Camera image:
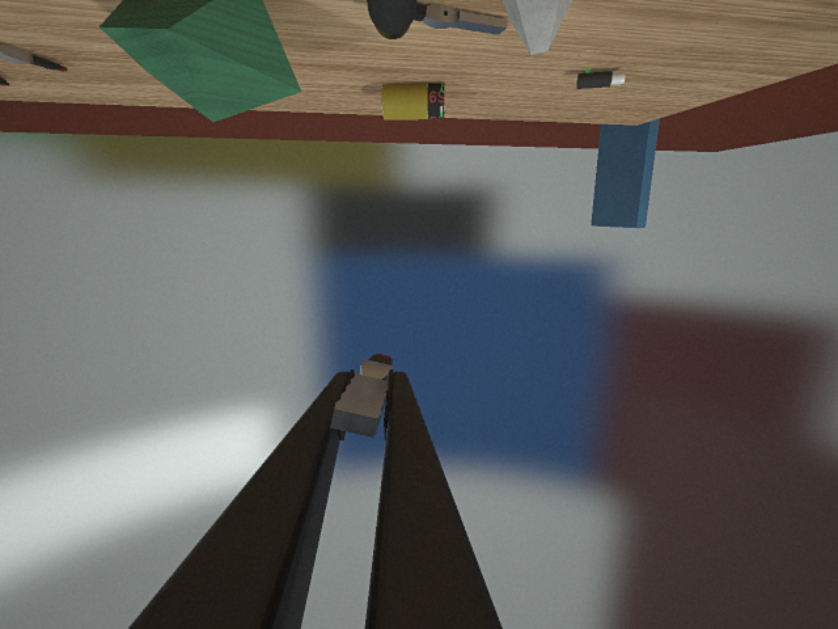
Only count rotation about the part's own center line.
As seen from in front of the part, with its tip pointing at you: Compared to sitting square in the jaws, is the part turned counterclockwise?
Yes
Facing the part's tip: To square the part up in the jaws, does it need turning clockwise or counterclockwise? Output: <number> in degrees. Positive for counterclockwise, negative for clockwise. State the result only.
-13
